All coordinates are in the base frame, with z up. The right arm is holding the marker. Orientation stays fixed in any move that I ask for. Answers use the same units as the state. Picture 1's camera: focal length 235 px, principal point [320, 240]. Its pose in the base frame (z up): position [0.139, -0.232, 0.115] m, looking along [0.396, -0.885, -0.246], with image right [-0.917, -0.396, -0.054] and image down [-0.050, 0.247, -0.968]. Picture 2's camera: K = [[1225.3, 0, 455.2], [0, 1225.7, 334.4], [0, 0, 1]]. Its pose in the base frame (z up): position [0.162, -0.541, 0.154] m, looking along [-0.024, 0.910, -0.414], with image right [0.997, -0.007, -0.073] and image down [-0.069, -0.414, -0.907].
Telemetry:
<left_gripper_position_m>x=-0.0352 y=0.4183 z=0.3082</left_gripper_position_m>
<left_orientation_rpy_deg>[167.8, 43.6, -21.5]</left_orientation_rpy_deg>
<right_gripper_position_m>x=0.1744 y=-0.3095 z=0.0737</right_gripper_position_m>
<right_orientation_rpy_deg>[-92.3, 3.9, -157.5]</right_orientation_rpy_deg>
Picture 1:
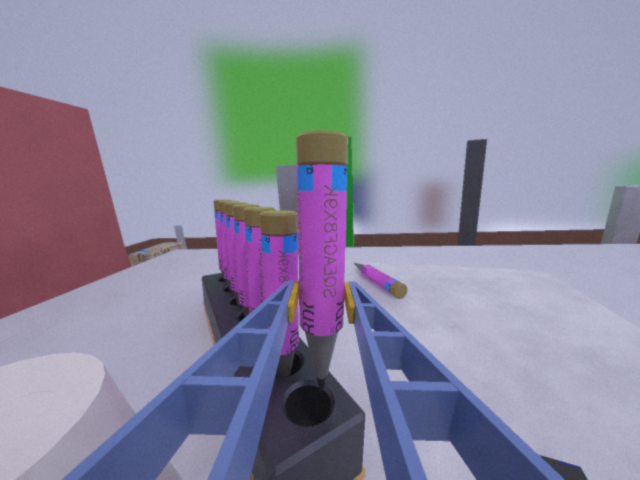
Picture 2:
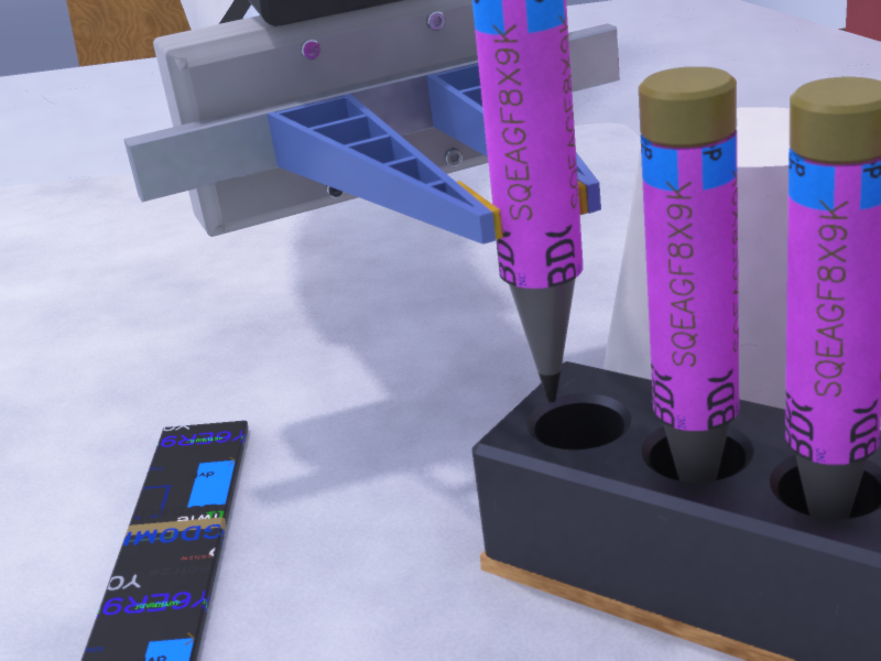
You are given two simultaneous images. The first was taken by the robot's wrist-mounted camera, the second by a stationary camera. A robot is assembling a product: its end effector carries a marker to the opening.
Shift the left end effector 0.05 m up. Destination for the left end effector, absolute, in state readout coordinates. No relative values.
x=-0.0352 y=0.4183 z=0.3582

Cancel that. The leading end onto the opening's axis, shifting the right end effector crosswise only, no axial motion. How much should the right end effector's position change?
x=0.0056 y=0.0012 z=0.0003
